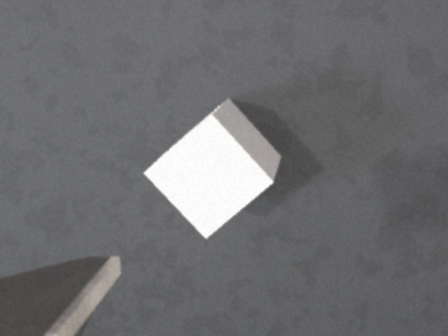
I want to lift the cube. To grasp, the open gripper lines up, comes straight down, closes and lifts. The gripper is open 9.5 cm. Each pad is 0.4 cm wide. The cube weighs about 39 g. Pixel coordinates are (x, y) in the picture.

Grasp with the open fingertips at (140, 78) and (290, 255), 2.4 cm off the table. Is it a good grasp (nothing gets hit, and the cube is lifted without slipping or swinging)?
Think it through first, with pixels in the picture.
Way in: clear.
The fingers overlap it by 1.2 cm from their tips.
Width at the pads: 3.4 cm
Once gripped, the pads press on it head-on.
Weight: about 39 g
Center of mass: (218, 164), 0.1 cm horizontally from the middle of where it's gripped
The pads can hold that.
Answer: Yes.
